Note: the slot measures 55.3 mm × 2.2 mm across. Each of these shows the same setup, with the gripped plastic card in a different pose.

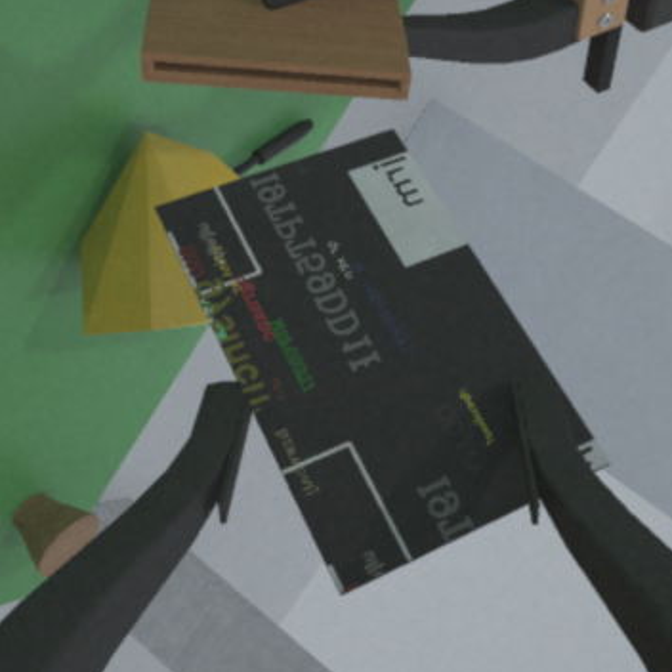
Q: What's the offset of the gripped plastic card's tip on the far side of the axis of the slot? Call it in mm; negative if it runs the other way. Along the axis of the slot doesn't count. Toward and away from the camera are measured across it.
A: 3.1
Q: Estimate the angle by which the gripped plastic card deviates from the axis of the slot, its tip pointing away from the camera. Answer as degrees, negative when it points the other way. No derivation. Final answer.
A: -13
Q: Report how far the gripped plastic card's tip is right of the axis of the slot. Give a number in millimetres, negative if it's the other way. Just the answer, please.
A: -0.1
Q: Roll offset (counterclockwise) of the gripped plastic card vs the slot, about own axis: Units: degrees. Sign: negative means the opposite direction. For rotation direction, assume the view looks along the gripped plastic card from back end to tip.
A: 6
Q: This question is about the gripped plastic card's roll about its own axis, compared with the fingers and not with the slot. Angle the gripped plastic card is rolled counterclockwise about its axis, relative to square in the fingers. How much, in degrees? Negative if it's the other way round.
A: -6
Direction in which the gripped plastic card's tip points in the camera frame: [-0.46, -0.79, 0.40]

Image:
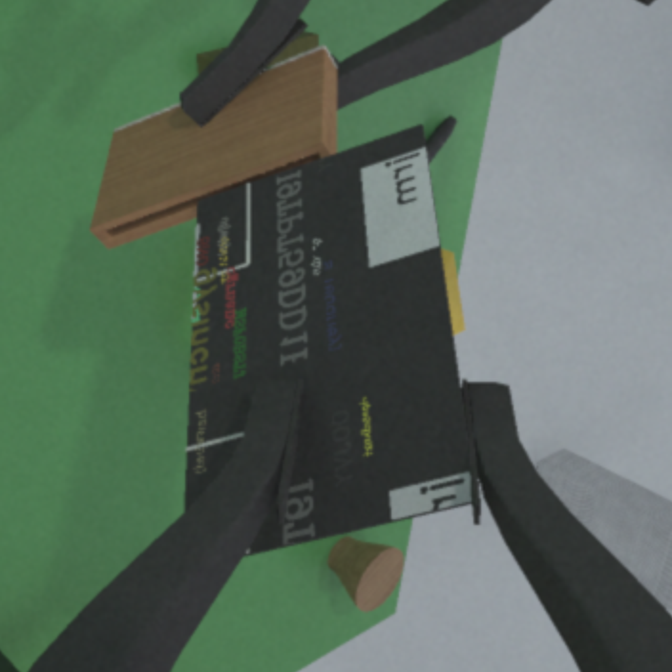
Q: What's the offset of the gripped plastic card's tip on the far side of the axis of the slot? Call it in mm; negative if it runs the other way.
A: -13.9
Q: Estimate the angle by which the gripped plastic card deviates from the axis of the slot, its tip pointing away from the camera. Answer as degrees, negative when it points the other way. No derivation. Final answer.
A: -5
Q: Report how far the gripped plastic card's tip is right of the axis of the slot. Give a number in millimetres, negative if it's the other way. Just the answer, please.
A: 20.5
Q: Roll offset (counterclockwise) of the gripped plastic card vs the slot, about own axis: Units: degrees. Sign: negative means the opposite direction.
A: -2
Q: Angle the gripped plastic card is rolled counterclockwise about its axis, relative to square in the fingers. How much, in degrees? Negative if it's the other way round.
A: 21
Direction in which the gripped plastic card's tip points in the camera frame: [-0.08, -0.83, 0.56]

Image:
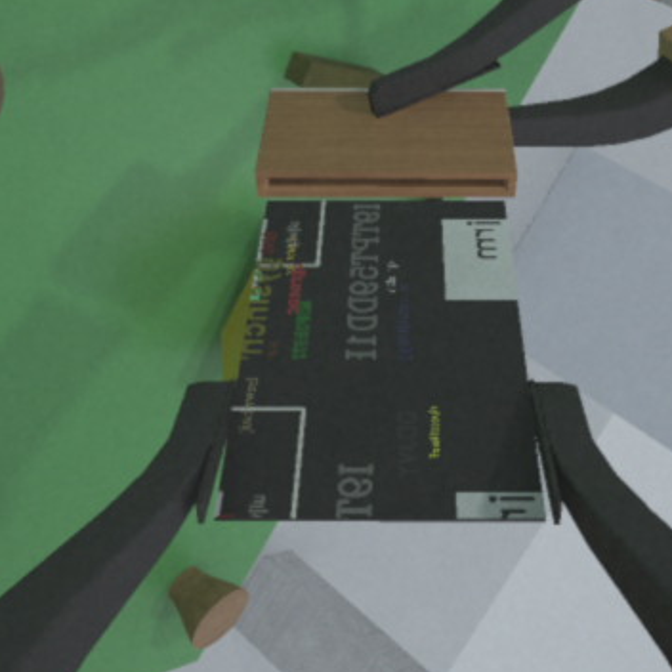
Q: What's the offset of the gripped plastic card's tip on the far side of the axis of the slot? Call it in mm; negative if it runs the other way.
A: 0.0
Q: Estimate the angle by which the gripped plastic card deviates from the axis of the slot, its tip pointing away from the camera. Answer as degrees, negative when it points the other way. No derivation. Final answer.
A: 0
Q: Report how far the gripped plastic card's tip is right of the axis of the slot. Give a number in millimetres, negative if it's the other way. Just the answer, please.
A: 0.0
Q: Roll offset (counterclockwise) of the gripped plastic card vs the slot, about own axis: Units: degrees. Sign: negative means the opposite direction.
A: 0
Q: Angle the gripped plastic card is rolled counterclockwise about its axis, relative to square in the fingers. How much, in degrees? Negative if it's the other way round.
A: 0
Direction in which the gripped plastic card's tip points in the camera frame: [0.00, -0.70, 0.71]

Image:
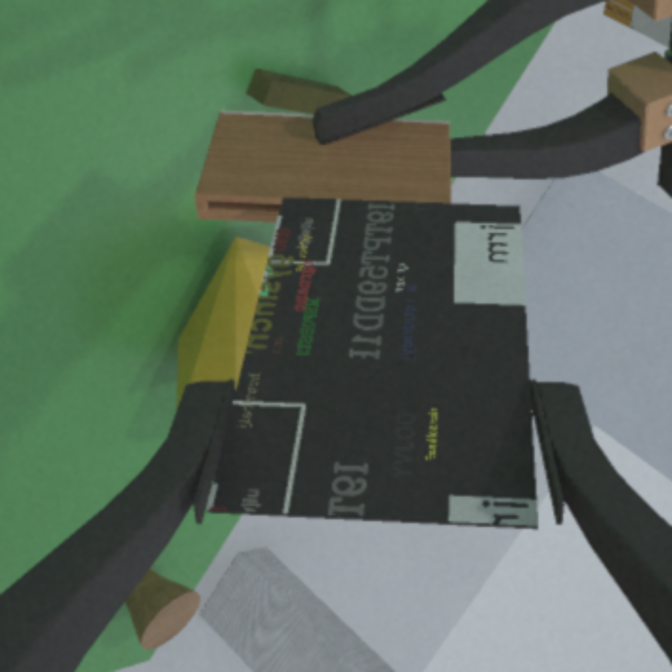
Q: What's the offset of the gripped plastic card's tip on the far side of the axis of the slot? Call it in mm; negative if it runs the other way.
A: -9.3
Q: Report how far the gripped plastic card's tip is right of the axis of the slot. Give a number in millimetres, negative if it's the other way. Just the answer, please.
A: 17.7
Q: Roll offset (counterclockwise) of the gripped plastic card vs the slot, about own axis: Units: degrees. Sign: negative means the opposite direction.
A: 2
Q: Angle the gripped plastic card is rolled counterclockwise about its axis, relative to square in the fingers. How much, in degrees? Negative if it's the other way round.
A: 0
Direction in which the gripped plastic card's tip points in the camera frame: [0.06, -0.70, 0.71]

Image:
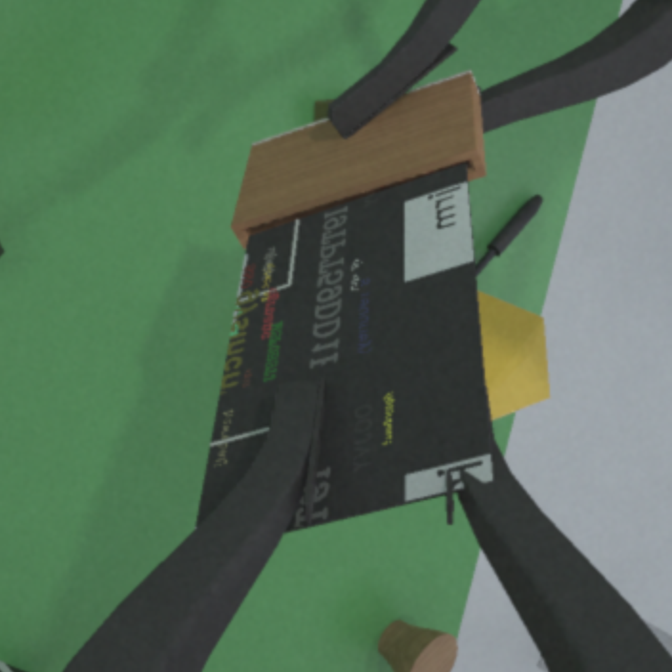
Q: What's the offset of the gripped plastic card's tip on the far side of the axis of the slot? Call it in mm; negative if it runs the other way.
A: -0.4
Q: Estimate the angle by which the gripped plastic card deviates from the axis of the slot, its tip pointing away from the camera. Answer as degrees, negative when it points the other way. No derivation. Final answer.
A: -2
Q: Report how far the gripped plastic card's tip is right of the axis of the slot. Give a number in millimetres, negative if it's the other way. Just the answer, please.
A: -0.2
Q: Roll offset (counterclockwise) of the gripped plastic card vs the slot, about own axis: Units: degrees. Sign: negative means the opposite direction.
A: 1
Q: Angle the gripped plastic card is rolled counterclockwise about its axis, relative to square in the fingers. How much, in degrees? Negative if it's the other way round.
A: 22
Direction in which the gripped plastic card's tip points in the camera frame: [0.00, -0.70, 0.71]
